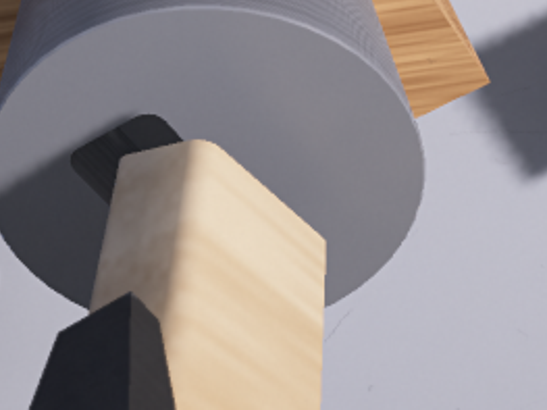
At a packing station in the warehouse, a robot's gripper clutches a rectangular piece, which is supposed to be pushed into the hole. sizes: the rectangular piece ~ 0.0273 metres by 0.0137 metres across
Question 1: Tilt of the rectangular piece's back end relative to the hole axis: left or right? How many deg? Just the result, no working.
Left, 9°
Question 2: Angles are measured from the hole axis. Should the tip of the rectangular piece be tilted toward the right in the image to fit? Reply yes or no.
no
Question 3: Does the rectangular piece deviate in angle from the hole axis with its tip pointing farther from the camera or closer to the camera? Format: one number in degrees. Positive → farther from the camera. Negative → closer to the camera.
-18
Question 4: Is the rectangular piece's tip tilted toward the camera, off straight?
Yes.
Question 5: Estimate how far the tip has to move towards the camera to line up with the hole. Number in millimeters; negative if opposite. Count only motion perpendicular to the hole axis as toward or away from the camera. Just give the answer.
-5
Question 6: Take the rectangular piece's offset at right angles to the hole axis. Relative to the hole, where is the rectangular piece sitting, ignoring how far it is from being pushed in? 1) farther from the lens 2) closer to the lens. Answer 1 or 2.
2
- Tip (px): (225, 203)
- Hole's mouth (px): (171, 201)
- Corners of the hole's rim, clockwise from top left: (61, 157), (153, 107), (276, 243), (187, 284)
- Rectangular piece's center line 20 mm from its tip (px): (204, 380)
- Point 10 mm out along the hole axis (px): (172, 264)
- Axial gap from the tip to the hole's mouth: 5 mm
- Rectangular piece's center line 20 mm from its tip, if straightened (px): (236, 353)
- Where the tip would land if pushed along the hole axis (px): (222, 172)
